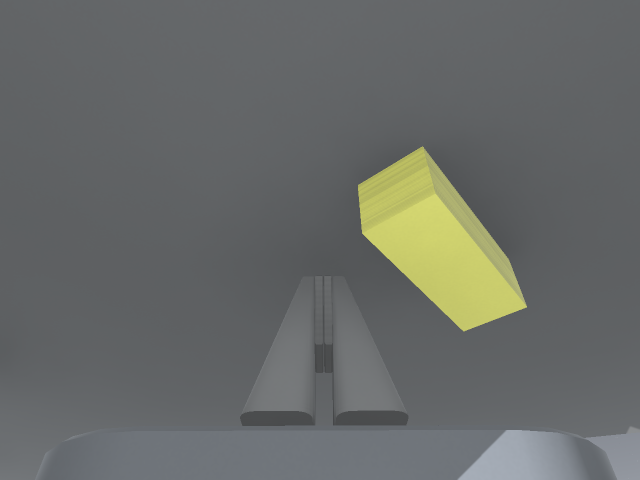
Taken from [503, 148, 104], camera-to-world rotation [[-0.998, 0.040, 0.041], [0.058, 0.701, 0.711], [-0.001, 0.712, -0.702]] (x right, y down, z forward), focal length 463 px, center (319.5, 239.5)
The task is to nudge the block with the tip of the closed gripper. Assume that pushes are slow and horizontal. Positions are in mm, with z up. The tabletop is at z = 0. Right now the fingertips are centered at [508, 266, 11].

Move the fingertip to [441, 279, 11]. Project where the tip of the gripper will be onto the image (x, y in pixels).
[525, 308]

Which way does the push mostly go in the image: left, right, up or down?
right

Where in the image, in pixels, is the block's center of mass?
[445, 248]

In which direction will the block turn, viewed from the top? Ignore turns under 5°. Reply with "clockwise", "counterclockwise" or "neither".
counterclockwise

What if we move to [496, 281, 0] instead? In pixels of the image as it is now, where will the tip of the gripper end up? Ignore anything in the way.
[358, 292]

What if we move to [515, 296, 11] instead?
[309, 342]
